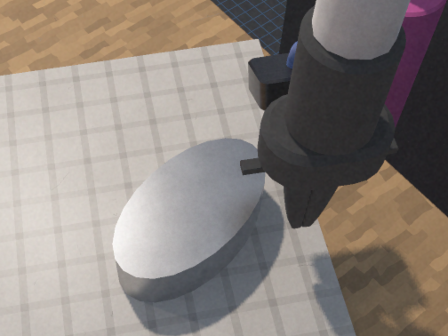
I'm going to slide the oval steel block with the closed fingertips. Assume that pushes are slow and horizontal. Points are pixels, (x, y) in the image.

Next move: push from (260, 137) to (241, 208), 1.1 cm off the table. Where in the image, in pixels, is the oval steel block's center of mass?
(191, 218)

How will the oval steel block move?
It slides, and turns clockwise by about 15° (seen from above).
